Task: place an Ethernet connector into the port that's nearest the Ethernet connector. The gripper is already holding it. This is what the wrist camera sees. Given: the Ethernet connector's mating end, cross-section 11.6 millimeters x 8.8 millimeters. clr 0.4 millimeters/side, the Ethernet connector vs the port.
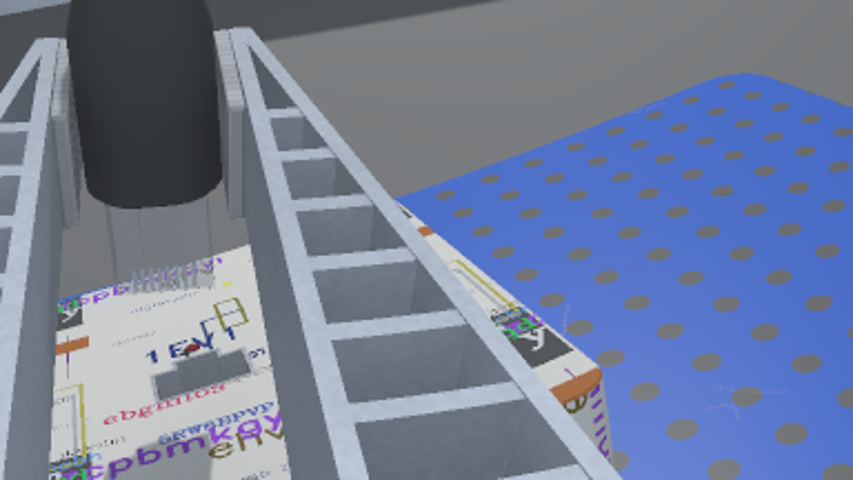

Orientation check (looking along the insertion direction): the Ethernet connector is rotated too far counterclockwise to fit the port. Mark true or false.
False

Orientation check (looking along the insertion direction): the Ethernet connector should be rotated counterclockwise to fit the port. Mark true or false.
True

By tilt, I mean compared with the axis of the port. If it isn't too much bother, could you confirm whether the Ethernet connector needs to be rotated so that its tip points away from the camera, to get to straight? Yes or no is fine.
No

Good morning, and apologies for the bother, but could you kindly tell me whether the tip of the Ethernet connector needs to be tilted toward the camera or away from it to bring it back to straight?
Toward

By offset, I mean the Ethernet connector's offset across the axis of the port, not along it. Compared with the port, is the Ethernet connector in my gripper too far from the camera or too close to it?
It's too close to the camera.

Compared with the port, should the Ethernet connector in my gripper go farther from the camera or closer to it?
It should go farther from the camera.

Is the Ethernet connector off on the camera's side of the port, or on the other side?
the camera's side

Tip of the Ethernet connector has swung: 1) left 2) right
1
